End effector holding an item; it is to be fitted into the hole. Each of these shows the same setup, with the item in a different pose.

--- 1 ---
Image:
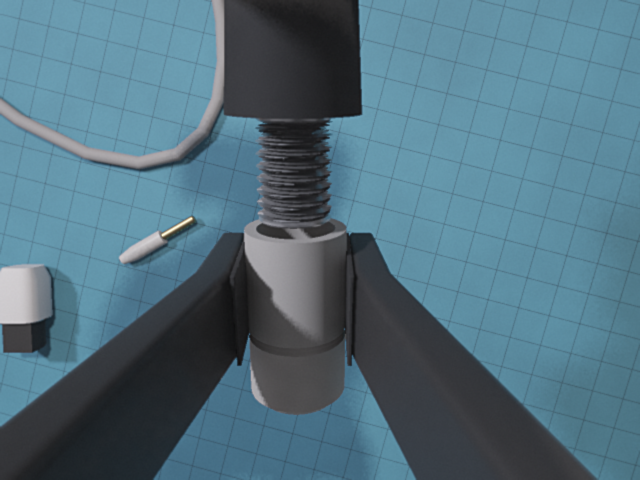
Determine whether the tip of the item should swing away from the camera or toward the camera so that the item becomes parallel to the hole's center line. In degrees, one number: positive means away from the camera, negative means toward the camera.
0
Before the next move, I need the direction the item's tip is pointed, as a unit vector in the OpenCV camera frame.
[0.00, 0.96, 0.29]

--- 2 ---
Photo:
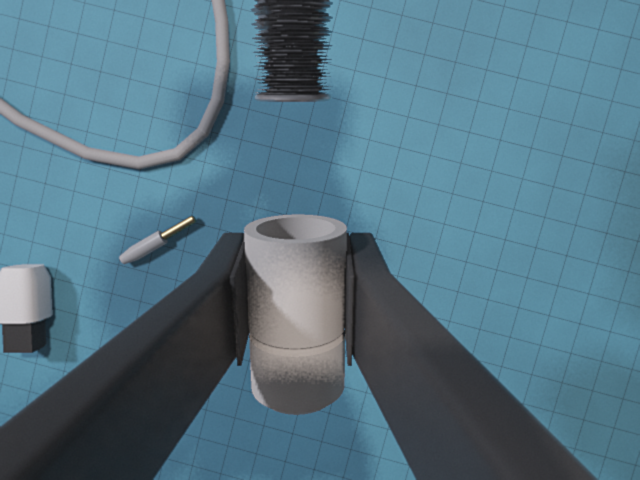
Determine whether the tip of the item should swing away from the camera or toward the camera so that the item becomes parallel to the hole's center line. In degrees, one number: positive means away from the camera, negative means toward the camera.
0
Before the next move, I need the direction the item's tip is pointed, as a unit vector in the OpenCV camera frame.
[0.00, 0.96, 0.29]

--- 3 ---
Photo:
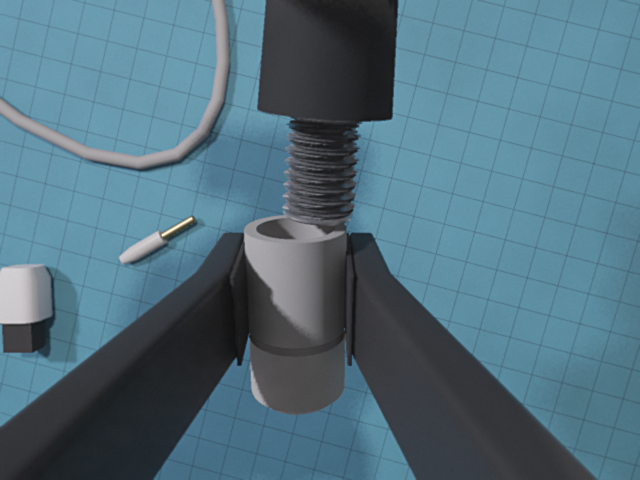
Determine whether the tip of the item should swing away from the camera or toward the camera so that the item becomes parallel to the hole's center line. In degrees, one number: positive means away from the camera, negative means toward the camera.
-2
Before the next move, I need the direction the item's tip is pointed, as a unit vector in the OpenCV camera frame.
[-0.07, 0.95, 0.32]

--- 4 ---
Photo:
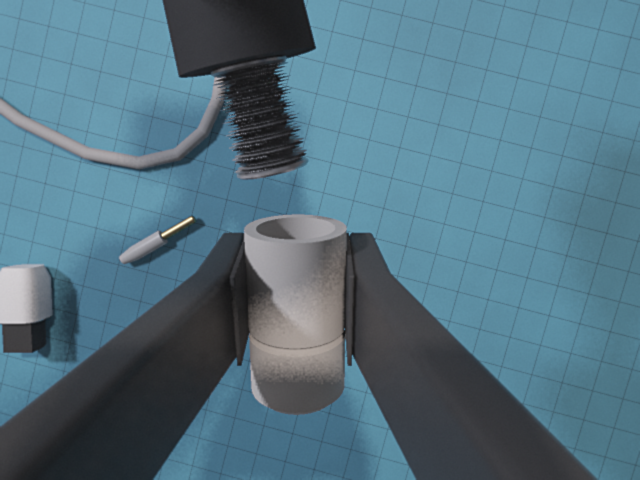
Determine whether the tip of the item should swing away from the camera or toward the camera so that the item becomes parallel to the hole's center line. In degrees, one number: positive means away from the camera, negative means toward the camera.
2
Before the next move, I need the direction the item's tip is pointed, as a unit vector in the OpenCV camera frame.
[0.20, 0.94, 0.26]

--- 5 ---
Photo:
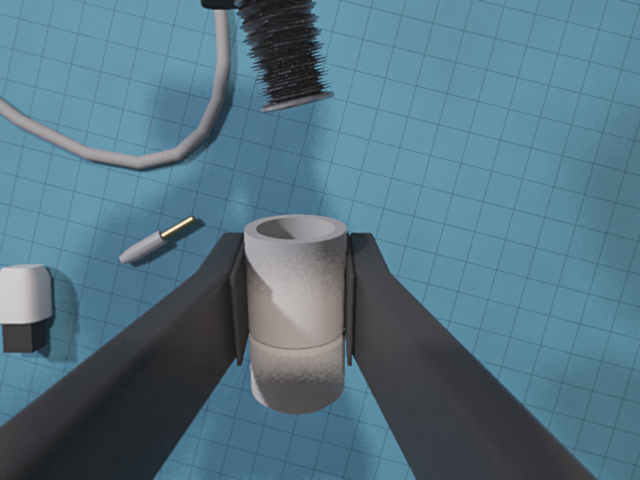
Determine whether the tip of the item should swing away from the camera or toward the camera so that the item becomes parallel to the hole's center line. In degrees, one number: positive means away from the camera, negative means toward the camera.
1
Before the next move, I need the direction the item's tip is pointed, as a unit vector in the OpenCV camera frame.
[0.22, 0.94, 0.27]
